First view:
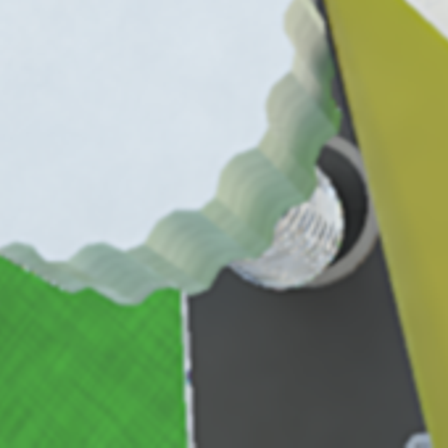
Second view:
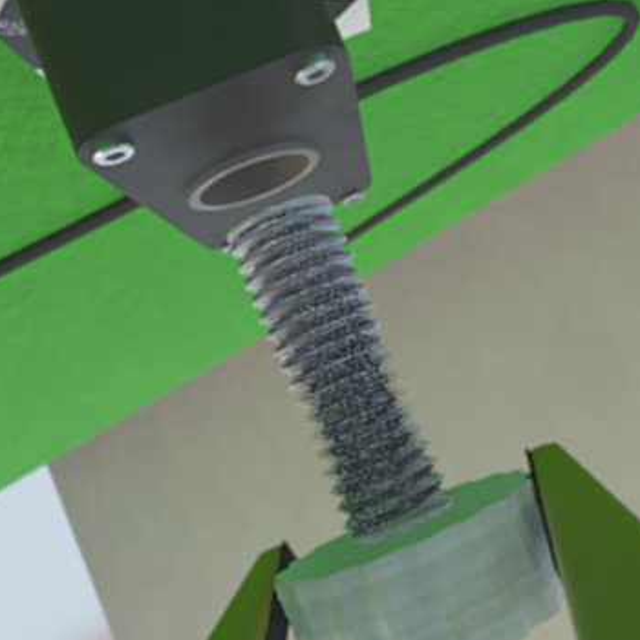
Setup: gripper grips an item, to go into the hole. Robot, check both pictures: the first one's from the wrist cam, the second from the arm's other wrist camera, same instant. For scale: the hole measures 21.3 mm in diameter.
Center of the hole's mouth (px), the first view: [304, 205]
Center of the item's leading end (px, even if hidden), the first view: [282, 225]
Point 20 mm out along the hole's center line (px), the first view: [270, 168]
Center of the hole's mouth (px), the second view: [255, 181]
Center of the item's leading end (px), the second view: [277, 216]
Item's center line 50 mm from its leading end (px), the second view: [386, 481]
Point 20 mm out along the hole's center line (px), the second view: [296, 282]
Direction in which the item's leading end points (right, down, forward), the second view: [-0.38, -0.92, 0.05]
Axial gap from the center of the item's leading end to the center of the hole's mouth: 9 mm
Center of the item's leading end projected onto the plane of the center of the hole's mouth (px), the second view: [258, 170]
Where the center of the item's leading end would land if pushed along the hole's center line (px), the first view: [298, 239]
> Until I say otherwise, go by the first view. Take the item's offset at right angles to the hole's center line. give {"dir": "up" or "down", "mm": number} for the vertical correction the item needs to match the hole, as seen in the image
{"dir": "up", "mm": 5}
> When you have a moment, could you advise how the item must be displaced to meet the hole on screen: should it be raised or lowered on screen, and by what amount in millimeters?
Raised, 5 mm
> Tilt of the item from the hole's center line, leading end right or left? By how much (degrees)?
Right, 0.3°
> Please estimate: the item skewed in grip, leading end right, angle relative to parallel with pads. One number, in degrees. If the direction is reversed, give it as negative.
0.5
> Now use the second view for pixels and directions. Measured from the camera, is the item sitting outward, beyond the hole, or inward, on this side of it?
Inward
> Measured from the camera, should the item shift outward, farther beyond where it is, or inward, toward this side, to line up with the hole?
Outward
